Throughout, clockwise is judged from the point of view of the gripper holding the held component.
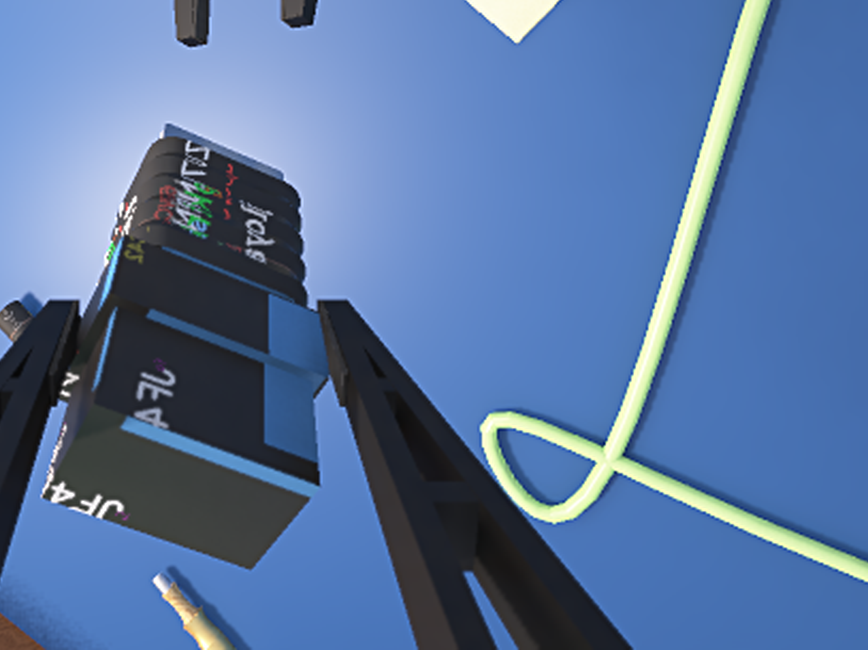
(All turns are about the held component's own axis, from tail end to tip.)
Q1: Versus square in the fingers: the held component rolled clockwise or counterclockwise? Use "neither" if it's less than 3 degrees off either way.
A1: clockwise
